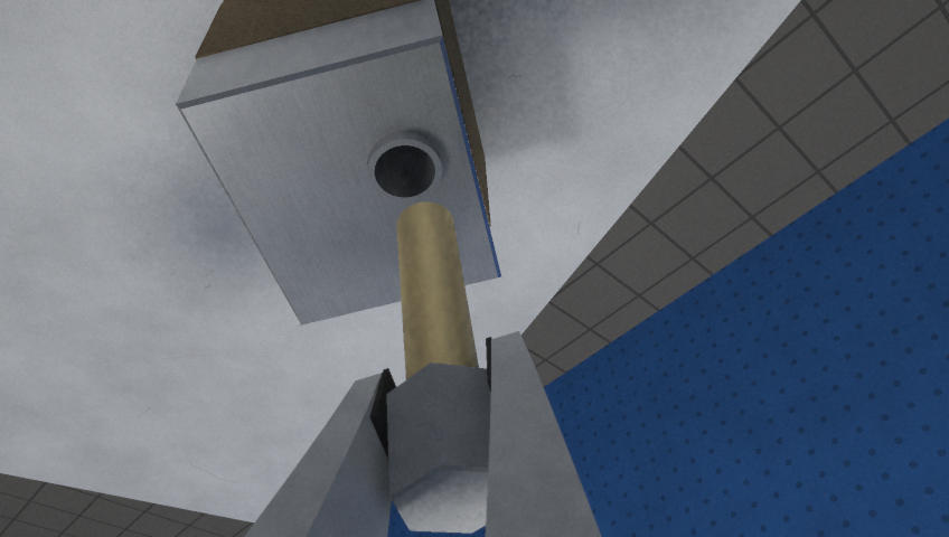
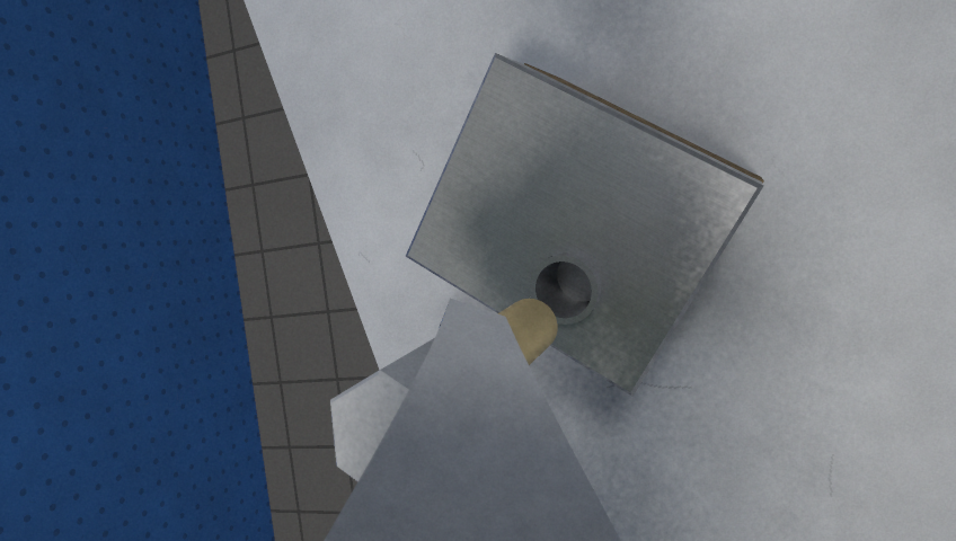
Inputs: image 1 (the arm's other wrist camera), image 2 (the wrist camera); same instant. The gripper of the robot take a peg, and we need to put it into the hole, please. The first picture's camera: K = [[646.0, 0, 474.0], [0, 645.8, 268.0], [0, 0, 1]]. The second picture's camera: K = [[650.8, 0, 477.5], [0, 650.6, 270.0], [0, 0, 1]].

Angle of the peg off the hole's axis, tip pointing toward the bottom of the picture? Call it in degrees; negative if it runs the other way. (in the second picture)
0.0
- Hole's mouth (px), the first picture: (405, 172)
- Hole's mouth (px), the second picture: (563, 290)
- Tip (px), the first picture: (425, 225)
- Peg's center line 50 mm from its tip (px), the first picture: (444, 388)
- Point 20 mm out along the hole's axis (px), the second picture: (543, 304)
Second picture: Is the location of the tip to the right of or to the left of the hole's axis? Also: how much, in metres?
Left, 0.001 m
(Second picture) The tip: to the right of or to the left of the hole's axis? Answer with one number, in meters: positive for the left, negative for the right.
0.001
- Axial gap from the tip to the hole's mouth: 0.027 m
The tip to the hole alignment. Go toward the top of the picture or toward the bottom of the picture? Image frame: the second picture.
Up
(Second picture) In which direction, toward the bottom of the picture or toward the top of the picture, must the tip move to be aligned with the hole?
Up
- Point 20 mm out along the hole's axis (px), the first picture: (408, 214)
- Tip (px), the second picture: (530, 325)
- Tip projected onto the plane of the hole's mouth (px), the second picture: (559, 303)
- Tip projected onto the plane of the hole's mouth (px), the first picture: (418, 166)
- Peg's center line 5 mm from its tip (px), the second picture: (524, 330)
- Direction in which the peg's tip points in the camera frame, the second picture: [0.38, -0.16, 0.91]
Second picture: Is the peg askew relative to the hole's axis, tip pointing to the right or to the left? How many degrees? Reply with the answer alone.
0.0°
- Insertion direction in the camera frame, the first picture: [-0.13, -0.65, 0.75]
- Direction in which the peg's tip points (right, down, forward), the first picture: [-0.13, -0.65, 0.75]
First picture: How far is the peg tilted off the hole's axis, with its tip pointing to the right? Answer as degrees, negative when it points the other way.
0.0
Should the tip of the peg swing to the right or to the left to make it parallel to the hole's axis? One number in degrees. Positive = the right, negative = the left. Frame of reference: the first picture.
0.0
